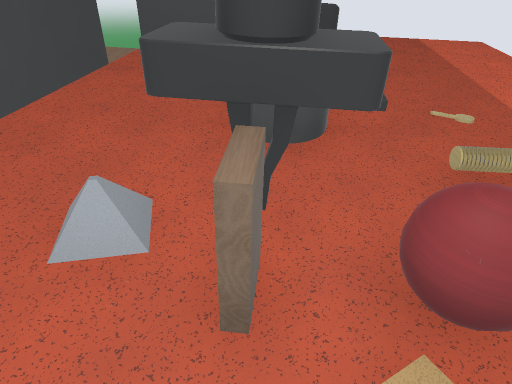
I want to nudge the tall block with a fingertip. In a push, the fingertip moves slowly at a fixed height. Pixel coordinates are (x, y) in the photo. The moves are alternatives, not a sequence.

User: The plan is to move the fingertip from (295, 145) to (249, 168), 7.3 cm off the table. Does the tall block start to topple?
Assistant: Yes

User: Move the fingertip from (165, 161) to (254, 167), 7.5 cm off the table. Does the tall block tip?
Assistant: Yes.
